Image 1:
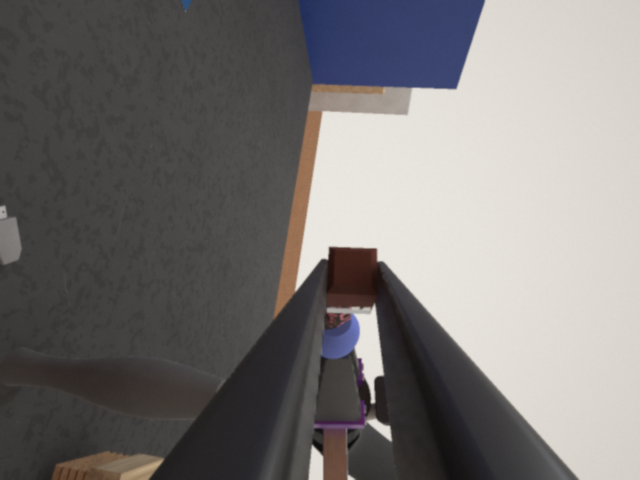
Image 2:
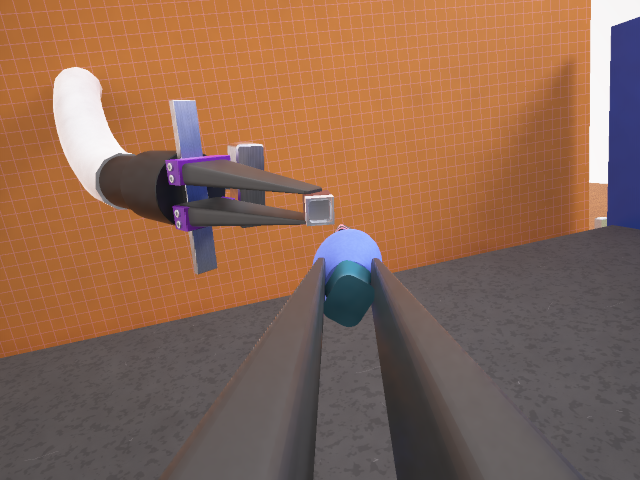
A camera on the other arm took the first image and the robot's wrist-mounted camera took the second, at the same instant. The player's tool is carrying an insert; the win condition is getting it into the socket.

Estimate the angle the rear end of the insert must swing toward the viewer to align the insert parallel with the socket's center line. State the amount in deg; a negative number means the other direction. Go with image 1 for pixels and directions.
-9
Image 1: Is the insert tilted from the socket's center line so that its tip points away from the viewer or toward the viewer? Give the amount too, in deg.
away, 9°
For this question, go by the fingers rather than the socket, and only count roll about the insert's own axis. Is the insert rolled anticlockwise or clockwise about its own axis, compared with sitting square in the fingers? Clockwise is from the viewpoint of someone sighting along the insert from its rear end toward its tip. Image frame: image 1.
clockwise
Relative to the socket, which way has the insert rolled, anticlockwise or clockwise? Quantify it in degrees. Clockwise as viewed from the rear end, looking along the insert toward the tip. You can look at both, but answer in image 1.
clockwise, 31°
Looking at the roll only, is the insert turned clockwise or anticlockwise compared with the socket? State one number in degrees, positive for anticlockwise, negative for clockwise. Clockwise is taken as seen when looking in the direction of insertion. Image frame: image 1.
-31
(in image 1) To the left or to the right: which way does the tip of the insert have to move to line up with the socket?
right
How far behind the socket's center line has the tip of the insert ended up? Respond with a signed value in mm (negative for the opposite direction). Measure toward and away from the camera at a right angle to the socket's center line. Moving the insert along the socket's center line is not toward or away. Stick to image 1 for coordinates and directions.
+5.5
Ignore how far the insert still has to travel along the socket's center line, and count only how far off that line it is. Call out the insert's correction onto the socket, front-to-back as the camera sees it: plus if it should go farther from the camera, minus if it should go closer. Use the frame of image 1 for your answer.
-5.5 mm
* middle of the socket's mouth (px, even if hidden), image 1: (349, 292)
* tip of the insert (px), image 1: (336, 305)
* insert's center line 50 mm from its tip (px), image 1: (334, 343)
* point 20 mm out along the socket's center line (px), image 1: (346, 307)
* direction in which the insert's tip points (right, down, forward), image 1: [-0.01, -0.55, -0.83]
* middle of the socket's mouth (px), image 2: (320, 211)
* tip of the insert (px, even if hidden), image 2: (345, 238)
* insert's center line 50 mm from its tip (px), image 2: (347, 285)
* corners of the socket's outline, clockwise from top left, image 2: (308, 201), (331, 199), (331, 221), (309, 223)
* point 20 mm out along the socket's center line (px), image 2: (325, 220)
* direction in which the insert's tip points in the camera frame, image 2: [0.04, -0.28, 0.96]
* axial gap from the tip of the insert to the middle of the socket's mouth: 38.7 mm
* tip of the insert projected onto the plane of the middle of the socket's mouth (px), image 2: (331, 218)
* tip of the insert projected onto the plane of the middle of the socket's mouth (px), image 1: (338, 275)
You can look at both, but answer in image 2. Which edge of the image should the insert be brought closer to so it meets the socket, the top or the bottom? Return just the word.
top
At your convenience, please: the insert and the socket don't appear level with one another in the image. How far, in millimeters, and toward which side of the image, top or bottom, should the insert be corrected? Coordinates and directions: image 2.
Toward the top, 3.7 mm
